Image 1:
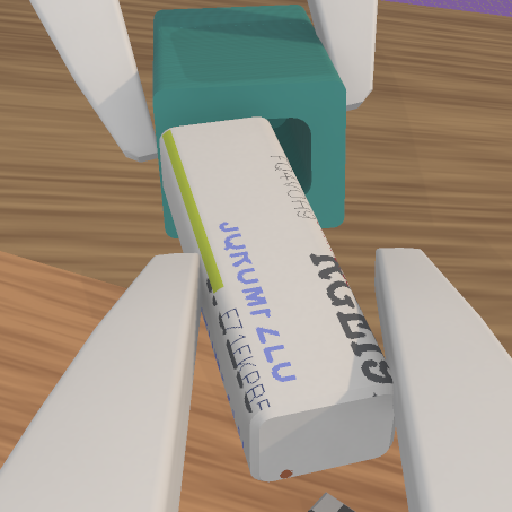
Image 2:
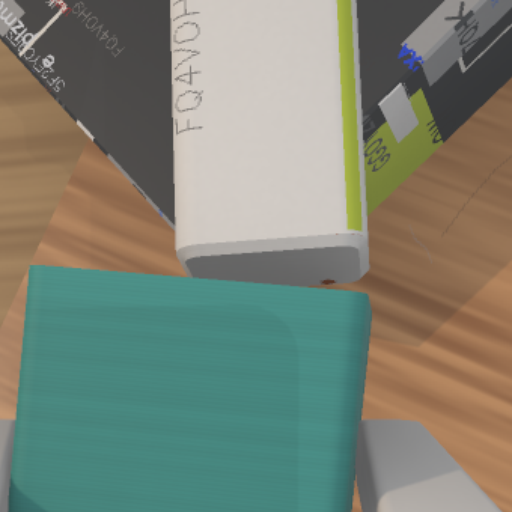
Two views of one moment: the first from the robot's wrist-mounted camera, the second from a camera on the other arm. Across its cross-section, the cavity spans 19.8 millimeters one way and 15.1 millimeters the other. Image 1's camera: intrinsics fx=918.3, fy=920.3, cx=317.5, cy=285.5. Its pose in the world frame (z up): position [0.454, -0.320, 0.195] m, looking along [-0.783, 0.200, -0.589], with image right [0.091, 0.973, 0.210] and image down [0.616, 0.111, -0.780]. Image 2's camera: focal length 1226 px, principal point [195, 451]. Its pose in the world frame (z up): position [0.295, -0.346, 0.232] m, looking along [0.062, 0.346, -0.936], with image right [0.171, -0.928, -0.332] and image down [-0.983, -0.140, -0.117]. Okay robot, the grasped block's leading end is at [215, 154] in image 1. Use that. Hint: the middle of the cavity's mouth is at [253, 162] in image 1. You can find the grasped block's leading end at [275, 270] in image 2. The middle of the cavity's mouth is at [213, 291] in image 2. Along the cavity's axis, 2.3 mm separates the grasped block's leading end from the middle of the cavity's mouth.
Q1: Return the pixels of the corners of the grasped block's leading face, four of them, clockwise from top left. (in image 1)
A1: [163, 130], [264, 117], [264, 177], [168, 191]
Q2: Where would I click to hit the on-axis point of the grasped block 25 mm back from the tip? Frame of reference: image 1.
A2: [252, 249]
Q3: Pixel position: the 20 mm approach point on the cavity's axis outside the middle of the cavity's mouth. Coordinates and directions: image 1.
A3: [265, 215]
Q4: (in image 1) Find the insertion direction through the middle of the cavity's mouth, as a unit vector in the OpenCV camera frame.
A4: [-0.15, -0.51, 0.85]
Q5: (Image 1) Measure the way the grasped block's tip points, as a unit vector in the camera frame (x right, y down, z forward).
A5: [-0.29, -0.65, 0.70]
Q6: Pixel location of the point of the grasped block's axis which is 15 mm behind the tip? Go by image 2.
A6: [270, 125]
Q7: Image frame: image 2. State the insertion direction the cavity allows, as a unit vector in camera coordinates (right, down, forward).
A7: [-0.10, 0.99, 0.05]
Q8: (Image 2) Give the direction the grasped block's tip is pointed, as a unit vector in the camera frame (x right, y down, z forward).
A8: [0.02, 0.99, -0.16]
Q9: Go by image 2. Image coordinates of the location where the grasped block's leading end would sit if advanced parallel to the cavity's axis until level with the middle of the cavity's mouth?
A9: [272, 294]
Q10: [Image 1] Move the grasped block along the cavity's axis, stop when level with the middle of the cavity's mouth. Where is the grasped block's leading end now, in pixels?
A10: [214, 149]
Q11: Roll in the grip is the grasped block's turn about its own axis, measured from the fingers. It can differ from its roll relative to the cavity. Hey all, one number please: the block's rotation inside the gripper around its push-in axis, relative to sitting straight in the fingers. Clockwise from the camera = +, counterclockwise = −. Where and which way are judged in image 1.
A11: 3°
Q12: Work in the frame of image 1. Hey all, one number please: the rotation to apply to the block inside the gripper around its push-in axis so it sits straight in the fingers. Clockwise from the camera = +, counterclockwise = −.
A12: -3°
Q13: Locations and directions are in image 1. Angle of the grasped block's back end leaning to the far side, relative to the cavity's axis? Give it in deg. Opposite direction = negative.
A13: 12
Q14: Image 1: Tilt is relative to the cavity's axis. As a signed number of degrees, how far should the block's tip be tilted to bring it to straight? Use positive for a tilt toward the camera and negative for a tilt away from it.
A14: -12°
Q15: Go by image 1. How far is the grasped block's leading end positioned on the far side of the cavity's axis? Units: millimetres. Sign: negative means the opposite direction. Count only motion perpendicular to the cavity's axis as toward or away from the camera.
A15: -3.5
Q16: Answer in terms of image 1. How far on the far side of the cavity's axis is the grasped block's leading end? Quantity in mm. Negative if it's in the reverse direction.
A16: -3.5
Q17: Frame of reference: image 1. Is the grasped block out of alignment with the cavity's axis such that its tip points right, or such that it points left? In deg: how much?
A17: 7° left
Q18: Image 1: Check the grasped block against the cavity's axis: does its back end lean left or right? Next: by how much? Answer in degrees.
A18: 7° right
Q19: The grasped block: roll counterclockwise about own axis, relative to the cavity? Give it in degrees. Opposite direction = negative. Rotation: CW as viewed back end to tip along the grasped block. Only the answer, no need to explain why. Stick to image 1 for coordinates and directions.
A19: 0
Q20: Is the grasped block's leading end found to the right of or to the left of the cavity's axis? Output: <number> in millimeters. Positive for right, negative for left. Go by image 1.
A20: -5.9
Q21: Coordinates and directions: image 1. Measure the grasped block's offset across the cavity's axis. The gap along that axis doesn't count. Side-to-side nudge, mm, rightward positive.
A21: 5.9 mm
